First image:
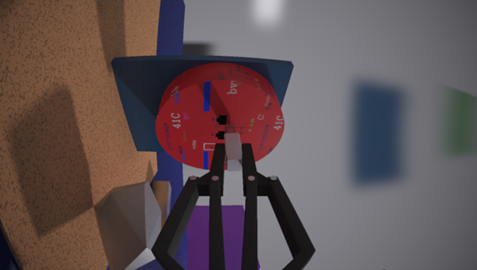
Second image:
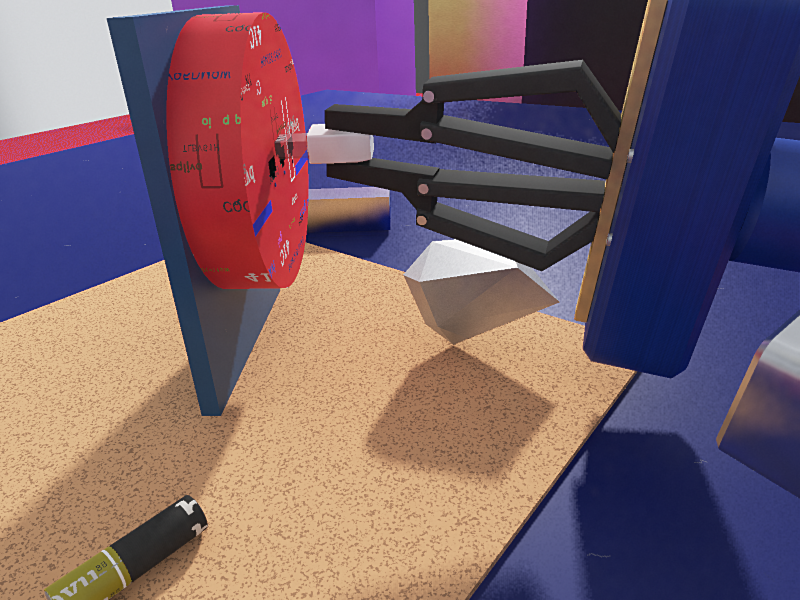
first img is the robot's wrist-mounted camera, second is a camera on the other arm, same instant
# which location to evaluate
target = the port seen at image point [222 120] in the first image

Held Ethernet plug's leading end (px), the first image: (230, 127)
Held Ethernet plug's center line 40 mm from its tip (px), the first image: (234, 163)
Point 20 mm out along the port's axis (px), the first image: (223, 136)
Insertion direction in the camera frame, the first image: [-0.07, -0.74, 0.67]
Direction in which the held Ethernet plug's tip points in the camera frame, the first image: [-0.09, -0.74, 0.67]
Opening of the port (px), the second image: (272, 166)
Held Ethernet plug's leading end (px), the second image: (277, 145)
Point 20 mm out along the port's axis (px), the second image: (316, 165)
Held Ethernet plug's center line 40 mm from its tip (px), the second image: (365, 141)
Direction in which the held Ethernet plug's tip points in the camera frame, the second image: [-1.00, 0.03, 0.06]
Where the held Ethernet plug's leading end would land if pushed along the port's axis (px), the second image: (273, 145)
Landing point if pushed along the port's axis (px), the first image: (230, 126)

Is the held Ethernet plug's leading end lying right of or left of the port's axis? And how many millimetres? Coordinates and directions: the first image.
Right, 6.4 mm

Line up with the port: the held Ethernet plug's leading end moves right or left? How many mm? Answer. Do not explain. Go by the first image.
Left, 6.4 mm

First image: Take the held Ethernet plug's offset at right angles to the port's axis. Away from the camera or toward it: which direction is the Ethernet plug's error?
Away from the camera.

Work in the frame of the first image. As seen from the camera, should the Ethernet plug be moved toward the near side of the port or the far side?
near

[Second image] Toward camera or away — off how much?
5.4 mm away from the camera.
